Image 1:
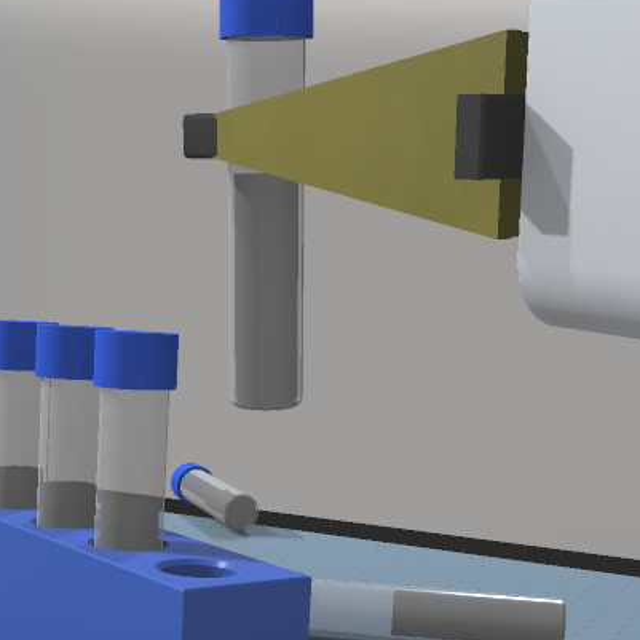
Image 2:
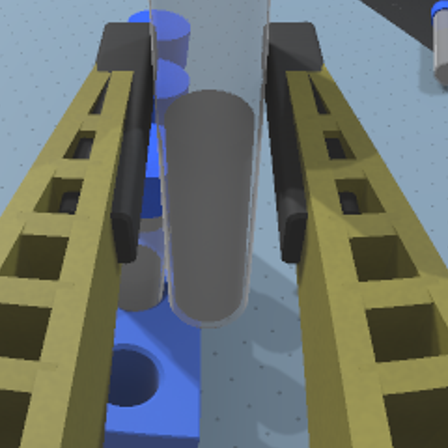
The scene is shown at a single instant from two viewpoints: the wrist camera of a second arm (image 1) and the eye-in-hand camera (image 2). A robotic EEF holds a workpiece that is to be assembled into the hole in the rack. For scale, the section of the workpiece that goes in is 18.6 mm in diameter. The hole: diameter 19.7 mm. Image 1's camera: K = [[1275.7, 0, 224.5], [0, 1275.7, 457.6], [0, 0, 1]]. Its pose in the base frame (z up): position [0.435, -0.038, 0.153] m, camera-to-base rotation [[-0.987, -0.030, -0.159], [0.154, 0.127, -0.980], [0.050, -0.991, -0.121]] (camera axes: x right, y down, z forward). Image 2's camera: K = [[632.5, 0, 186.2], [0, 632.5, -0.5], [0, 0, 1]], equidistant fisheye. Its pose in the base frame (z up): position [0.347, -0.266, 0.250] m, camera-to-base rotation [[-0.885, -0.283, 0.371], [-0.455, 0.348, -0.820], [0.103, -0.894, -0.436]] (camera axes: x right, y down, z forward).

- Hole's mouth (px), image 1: x=198, y=568
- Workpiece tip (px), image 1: x=266, y=403
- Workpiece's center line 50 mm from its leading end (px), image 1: x=266, y=203
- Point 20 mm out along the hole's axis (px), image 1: x=202, y=489
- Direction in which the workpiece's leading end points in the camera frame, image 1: [0.01, 0.97, 0.25]
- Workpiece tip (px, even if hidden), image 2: x=208, y=297
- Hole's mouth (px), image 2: x=125, y=375
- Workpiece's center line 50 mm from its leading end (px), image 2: x=209, y=147
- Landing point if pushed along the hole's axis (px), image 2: x=189, y=381
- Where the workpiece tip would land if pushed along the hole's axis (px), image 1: x=257, y=562

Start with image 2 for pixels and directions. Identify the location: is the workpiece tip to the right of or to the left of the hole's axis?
Right

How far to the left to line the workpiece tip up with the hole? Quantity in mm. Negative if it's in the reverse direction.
18.1

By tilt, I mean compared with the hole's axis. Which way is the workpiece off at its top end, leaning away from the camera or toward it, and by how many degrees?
Toward the camera, 5°

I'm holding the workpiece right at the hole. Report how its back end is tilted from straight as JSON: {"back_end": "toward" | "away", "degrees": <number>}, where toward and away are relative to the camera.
{"back_end": "toward", "degrees": 5}

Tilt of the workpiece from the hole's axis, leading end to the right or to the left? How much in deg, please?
Right, 7 degrees

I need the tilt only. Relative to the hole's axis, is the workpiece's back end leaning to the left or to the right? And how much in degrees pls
Left, 7 degrees

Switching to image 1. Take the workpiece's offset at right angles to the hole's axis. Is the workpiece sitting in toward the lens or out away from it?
out

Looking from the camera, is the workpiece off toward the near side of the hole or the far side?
Far side
